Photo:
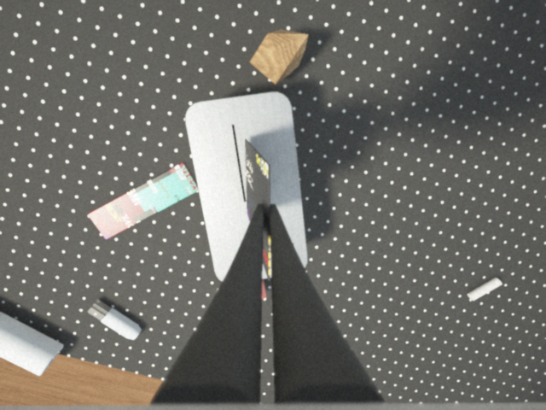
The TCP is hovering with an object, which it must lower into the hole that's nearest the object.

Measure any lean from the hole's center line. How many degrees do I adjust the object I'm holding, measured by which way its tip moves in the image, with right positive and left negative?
7°
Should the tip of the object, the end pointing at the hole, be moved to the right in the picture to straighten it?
Yes
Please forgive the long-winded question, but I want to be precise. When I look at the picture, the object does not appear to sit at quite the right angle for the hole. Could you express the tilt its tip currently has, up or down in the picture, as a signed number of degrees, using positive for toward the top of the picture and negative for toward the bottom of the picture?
+5°
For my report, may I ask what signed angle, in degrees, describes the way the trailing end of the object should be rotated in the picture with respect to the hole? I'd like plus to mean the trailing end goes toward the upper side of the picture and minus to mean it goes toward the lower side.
+5°
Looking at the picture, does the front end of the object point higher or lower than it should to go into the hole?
higher
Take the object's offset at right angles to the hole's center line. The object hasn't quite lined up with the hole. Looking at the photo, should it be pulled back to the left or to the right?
It should be pulled back to the left.
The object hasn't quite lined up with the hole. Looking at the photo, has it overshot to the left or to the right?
It has overshot to the right.
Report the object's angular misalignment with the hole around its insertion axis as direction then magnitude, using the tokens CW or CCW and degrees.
CW 7
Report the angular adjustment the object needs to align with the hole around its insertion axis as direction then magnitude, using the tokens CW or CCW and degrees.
CCW 7
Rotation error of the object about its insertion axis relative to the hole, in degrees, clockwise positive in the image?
+7
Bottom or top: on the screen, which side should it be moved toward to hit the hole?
top
